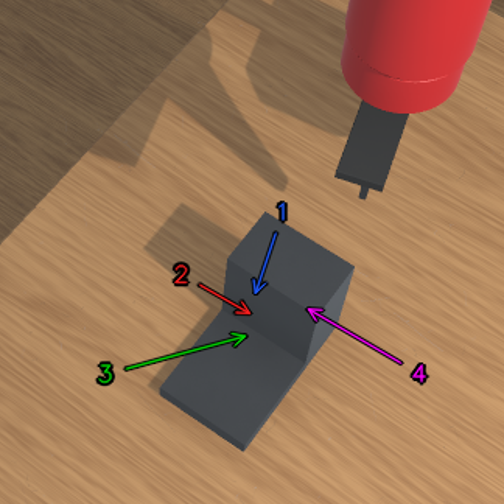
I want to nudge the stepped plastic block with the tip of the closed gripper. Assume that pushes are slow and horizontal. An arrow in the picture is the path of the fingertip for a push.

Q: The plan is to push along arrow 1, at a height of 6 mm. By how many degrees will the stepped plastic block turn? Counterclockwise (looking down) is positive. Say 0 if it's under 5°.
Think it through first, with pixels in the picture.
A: The push goes from (275, 233) to (255, 293).
In the picture, it goes mostly down.
The center of mass is at (273, 311). Projected to the push's height, it's at (270, 329).
The push's line passes left of the center of mass.
Pushing down, left of the center of mass, turns it counterclockwise.
Answer: 18
